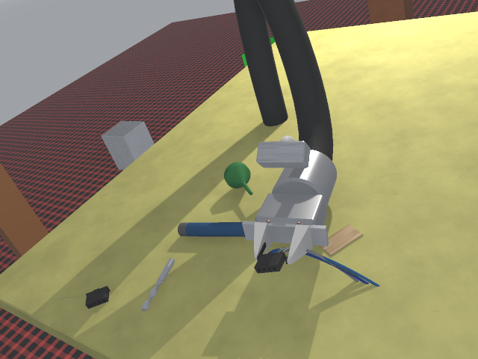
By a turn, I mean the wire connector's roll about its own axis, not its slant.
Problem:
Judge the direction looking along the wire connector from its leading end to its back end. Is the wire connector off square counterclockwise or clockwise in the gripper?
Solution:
Counterclockwise
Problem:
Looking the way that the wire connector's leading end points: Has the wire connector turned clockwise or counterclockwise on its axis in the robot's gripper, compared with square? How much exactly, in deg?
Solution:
17 deg clockwise
